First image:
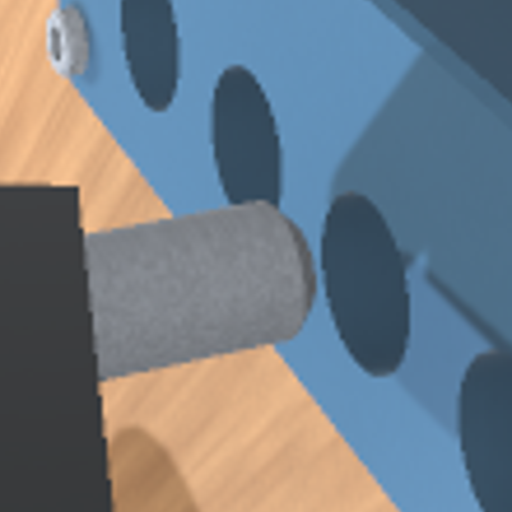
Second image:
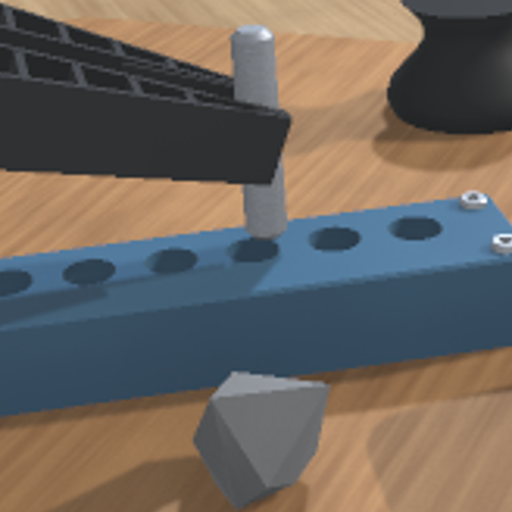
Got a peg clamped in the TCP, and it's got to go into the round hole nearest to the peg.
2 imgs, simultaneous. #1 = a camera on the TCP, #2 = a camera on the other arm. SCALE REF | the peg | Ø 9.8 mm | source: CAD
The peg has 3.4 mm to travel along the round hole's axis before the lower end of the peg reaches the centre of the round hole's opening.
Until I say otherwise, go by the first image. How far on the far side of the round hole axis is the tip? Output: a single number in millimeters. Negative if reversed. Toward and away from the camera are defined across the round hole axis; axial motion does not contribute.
3.0
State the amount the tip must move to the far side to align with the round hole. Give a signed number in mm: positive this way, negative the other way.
-3.0
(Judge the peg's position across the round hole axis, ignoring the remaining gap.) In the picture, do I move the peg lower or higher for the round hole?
Move it lower in the picture.
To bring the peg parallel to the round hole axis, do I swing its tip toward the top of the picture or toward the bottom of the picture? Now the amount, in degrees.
Down, 1°
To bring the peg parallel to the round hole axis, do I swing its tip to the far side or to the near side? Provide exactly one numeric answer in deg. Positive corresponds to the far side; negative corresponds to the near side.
1
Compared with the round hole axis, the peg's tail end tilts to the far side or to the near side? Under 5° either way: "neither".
neither
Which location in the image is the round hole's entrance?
(363, 284)
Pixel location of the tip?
(295, 265)
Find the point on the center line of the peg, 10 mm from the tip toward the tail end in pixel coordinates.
(162, 293)
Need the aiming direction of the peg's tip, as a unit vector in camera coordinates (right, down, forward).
[0.93, -0.13, 0.33]
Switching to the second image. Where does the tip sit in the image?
(267, 234)
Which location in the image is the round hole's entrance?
(252, 250)
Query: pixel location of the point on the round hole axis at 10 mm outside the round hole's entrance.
(249, 211)
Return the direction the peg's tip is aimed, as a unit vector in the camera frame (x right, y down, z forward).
[0.10, 0.94, 0.33]
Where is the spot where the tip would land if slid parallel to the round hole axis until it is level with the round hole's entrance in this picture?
(268, 247)
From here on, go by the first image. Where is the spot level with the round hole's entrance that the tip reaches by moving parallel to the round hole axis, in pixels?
(339, 258)
